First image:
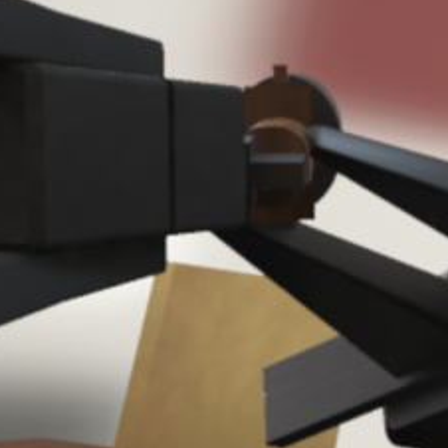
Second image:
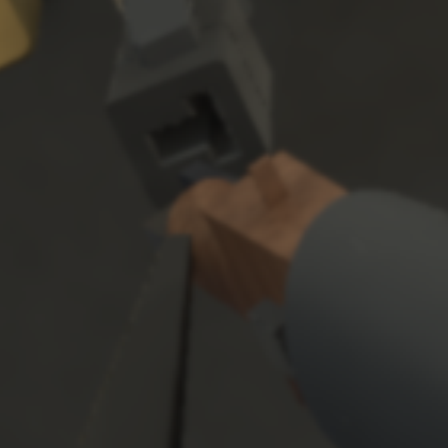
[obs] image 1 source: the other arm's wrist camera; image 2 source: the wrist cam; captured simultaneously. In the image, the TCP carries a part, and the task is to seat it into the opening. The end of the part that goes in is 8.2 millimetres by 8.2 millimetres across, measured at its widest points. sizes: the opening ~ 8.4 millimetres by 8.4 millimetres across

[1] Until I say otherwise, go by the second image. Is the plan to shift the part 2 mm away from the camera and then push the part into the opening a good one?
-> Not yet. That move goes the wrong way. Swing the part's rear end 23.3 deg left and 21.9 deg away from the camera, pivoting on its leading end. Move the part 2 mm towards the camera. Then push it straight in.
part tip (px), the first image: (265, 175)
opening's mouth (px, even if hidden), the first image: (180, 157)
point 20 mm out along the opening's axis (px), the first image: (297, 157)
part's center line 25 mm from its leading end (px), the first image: (280, 154)
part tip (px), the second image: (181, 215)
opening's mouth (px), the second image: (189, 136)
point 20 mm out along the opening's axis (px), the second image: (178, 238)
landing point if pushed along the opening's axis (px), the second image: (187, 155)
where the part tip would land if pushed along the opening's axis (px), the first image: (190, 177)
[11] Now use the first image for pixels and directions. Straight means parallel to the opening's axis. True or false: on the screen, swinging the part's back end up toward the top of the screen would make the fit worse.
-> True
